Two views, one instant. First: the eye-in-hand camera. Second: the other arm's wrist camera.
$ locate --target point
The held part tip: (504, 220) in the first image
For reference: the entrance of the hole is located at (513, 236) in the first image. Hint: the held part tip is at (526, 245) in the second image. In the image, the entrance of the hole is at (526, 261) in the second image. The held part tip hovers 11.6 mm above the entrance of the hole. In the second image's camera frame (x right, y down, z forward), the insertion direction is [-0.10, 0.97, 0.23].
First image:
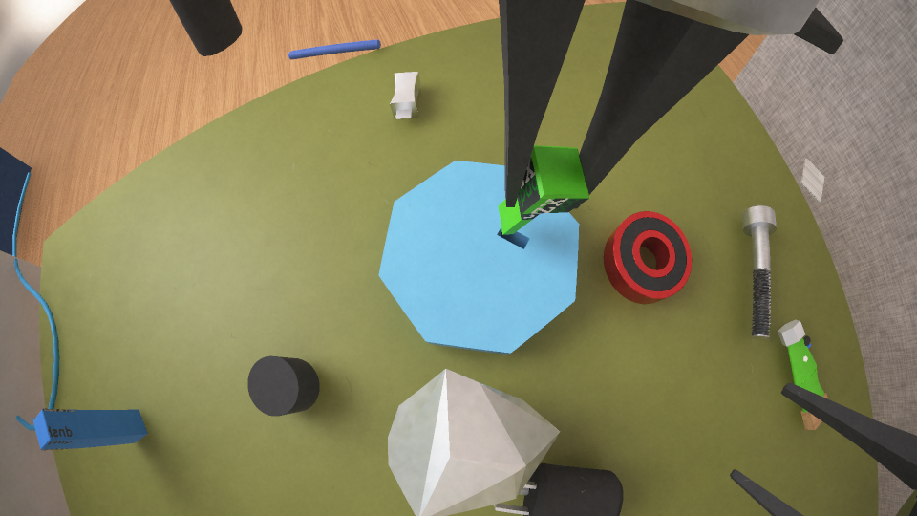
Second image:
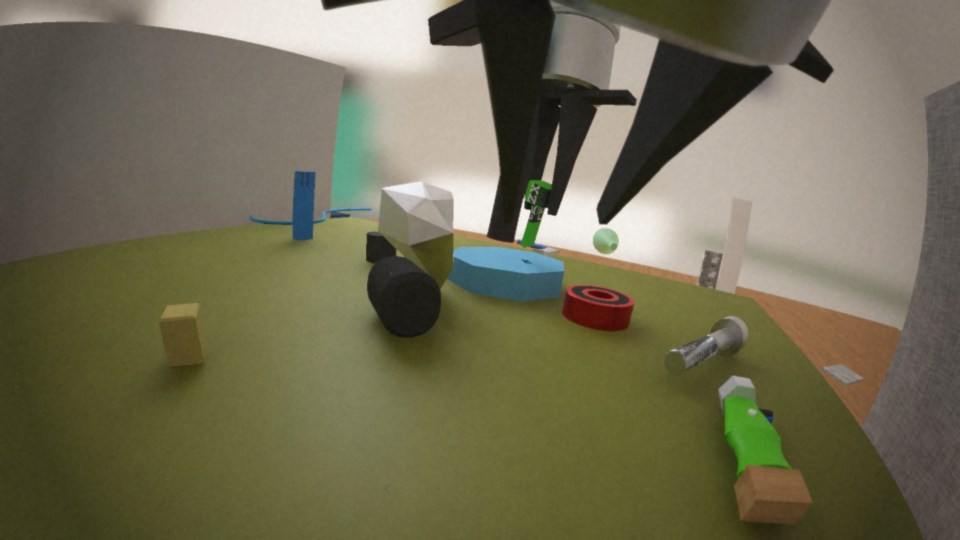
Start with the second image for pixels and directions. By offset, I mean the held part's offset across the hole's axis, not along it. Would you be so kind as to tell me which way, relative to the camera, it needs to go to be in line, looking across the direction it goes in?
Toward the camera

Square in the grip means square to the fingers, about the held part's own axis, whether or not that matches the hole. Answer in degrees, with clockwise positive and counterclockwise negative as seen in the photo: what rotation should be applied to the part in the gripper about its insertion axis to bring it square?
+7°

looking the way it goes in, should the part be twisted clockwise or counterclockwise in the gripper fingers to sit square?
clockwise

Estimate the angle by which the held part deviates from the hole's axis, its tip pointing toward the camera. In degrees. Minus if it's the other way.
-13

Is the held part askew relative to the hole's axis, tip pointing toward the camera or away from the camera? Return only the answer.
away

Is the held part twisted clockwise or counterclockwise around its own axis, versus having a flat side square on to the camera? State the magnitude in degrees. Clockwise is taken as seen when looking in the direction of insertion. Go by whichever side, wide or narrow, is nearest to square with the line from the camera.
Unclear from this view: probably between 47° clockwise and 18° clockwise. I'd look again from closer, or from another side.

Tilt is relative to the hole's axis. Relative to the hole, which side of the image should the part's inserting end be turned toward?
Right

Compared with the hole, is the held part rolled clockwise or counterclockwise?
clockwise
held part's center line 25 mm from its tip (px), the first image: (527, 200)
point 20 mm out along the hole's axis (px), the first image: (518, 220)
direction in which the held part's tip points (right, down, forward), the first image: [-0.23, 0.21, 0.95]
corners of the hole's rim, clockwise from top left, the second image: (520, 259), (527, 259), (533, 264), (525, 263)
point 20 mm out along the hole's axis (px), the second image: (530, 236)
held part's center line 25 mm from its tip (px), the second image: (535, 217)
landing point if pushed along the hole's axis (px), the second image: (525, 260)
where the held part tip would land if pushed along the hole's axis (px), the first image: (503, 230)

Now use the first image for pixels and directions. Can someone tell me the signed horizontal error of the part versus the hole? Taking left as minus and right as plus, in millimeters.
-5 mm

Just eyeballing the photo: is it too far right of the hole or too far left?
It's too far left.

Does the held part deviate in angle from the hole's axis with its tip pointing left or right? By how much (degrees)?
left, 16°

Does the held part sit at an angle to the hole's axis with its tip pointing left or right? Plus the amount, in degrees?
left, 16°
